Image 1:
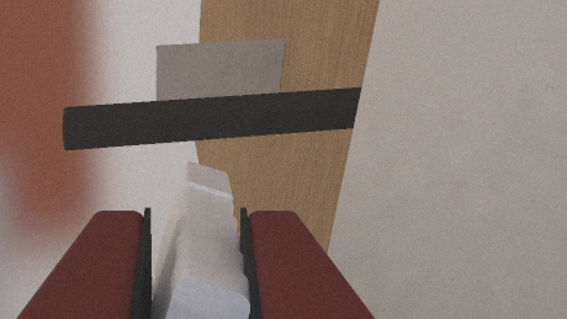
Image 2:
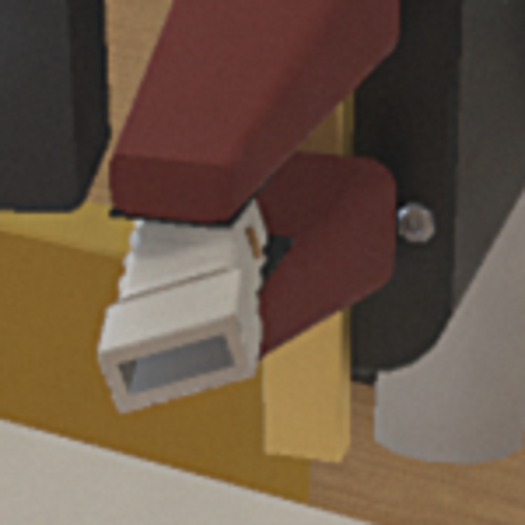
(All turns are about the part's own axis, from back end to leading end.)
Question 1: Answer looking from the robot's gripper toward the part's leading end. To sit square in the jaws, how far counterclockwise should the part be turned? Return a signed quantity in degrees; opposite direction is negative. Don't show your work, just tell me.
18
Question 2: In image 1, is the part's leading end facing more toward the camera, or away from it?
away
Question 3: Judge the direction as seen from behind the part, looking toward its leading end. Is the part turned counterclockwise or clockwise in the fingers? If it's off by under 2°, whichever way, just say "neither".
clockwise
